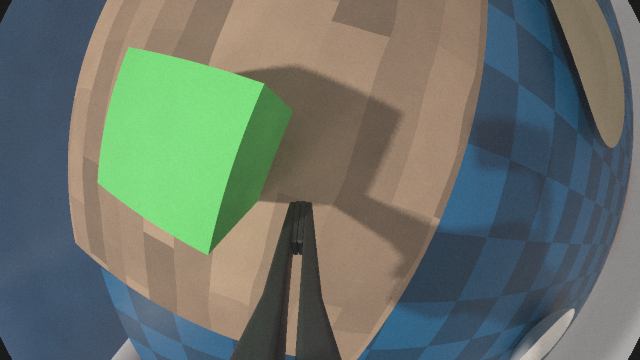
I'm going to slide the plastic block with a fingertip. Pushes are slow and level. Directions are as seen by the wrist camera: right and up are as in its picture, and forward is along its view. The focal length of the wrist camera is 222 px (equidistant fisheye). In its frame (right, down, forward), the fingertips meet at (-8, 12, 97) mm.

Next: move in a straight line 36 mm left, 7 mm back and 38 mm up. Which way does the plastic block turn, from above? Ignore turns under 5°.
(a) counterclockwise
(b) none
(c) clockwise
a
